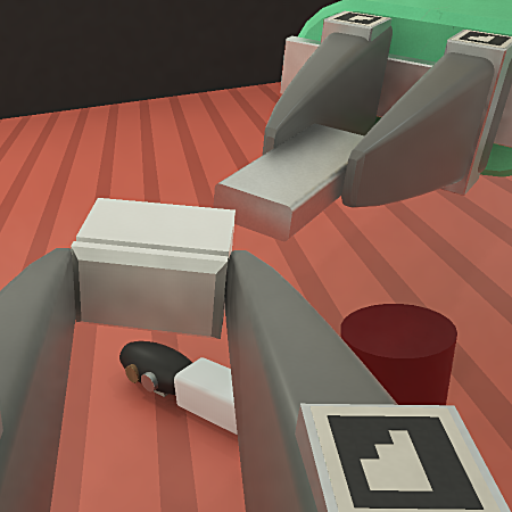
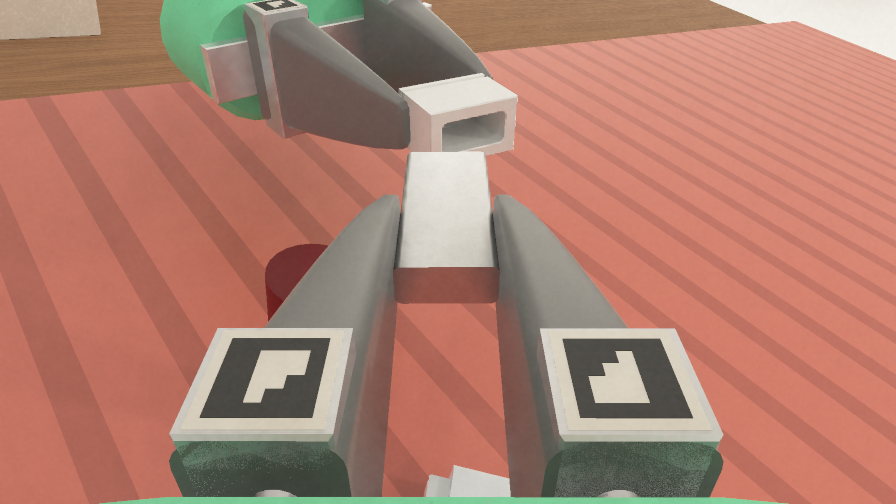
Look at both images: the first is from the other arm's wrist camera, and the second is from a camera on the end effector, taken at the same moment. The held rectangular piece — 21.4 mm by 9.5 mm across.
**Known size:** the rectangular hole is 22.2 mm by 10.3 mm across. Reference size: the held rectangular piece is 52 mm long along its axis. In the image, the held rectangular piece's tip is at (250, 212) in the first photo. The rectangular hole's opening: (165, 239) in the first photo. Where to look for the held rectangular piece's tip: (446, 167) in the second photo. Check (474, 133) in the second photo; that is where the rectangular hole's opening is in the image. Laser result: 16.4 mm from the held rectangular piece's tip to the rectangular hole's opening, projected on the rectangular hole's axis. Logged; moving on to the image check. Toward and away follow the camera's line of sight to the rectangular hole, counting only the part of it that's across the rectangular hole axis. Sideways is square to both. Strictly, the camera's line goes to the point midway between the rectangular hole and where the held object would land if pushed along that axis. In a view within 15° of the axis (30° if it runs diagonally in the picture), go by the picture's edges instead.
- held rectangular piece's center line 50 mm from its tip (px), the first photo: (340, 148)
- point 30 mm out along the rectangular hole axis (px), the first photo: (183, 184)
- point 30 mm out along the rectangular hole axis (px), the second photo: (530, 176)
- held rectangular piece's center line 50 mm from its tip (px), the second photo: (446, 281)
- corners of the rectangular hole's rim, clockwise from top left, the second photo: (442, 124), (506, 110), (504, 141), (442, 156)
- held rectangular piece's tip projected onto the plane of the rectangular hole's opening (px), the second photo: (420, 143)
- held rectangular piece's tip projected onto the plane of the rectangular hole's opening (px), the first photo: (246, 245)
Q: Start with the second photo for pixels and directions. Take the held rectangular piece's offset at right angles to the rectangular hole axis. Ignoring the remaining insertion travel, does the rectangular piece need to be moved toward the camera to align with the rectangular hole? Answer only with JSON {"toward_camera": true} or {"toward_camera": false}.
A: {"toward_camera": false}
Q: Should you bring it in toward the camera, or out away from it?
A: Out away from it
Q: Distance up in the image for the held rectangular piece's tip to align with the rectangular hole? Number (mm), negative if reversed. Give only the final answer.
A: 12.7
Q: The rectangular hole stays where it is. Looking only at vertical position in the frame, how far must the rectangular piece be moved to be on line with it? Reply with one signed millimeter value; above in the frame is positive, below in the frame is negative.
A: +12.7 mm
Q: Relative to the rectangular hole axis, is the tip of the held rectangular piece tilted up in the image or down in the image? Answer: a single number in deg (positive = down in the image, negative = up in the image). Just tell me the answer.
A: -19
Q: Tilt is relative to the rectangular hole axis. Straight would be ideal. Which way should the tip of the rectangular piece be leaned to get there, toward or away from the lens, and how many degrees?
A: Toward the lens, 21°
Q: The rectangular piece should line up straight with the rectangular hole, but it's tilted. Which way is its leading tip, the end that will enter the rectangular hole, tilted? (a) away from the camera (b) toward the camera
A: a
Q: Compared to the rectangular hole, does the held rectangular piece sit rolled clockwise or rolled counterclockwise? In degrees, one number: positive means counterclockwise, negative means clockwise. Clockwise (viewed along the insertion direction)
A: 0
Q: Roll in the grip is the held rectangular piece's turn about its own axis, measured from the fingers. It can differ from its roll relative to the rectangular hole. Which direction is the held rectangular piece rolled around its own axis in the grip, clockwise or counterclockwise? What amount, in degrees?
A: 0 degrees
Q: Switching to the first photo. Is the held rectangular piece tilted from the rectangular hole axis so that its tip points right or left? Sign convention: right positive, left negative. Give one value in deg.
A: -27
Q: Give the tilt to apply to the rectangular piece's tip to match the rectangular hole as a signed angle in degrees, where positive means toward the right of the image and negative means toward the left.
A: +27°
